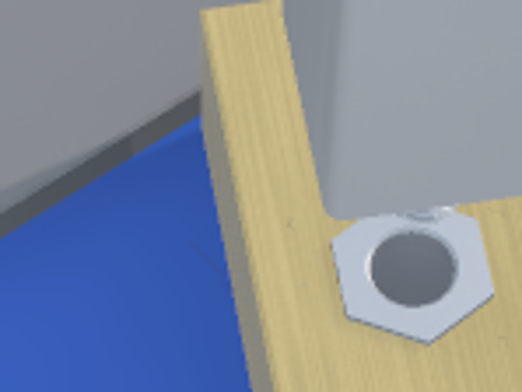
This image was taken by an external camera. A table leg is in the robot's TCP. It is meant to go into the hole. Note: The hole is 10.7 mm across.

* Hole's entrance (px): [412, 266]
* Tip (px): [421, 190]
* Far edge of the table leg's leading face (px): [425, 156]
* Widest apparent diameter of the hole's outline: 85 px
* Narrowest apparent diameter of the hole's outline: 73 px
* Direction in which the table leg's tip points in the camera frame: [0.01, 0.47, 0.88]
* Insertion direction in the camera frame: [0.02, 0.45, 0.89]
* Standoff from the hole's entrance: 18.6 mm
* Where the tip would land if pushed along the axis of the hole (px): [413, 265]
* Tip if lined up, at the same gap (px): [421, 191]

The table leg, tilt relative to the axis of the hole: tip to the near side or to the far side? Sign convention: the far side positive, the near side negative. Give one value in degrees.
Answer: -1
